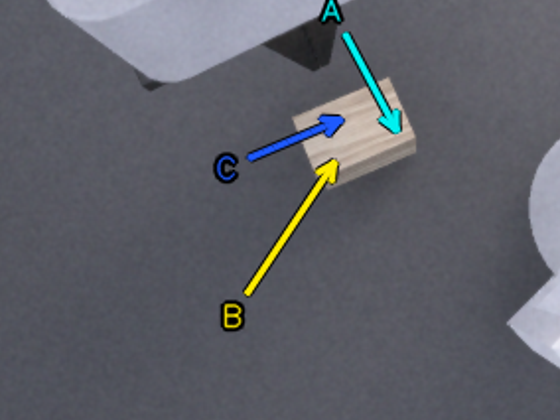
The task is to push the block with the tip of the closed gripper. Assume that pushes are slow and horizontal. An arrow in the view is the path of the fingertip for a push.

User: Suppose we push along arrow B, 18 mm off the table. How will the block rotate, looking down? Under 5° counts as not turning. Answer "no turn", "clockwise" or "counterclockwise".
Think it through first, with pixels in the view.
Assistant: The push goes from [247, 292] to [334, 163].
In the view, it goes mostly up.
The center of mass is at [357, 136].
The push's line passes through the center of mass.
Pushing up, through the center of mass, slides it with almost no turn.
Answer: no turn
